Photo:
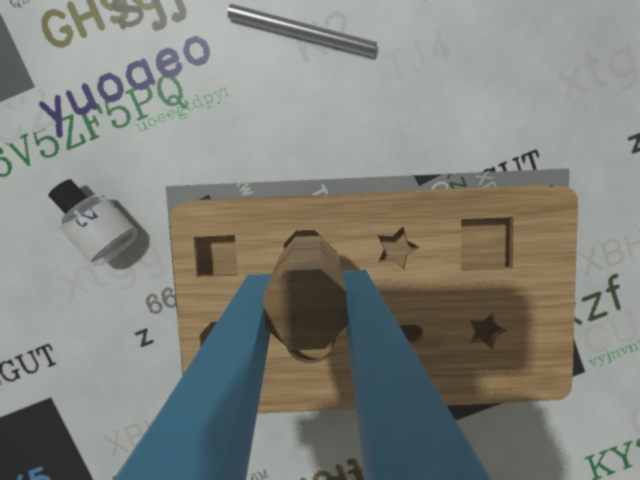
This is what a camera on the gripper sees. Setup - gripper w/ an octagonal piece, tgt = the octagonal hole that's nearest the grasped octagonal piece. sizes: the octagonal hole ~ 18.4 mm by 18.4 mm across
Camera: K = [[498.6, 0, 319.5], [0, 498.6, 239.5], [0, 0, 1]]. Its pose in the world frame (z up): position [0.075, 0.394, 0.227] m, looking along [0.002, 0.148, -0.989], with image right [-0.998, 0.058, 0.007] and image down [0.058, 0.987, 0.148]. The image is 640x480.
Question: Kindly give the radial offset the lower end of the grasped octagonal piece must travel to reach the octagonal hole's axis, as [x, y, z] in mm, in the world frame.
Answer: [2.2, 4.1, 0.0]

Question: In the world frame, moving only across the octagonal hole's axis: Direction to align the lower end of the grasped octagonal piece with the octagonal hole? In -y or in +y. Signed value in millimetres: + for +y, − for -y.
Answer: 4.1

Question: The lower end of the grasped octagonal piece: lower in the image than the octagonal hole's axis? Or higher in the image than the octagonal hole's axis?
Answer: Higher

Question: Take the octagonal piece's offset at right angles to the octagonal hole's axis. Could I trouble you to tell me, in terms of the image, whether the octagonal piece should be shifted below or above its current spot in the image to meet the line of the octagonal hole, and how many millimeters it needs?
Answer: Below, 4.2 mm

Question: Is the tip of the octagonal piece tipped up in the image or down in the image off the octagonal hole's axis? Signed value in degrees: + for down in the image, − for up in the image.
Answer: 0

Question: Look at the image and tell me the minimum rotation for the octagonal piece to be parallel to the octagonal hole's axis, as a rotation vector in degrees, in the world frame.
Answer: [0, 0, 0]

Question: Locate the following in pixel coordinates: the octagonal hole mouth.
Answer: [306, 252]

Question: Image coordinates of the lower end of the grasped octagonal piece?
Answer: [309, 264]

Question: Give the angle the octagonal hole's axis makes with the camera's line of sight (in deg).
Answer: 10

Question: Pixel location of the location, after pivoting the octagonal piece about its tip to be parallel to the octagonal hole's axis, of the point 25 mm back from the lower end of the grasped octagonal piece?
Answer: [307, 282]

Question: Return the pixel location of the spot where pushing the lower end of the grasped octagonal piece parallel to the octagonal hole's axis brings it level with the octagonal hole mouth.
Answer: [310, 242]
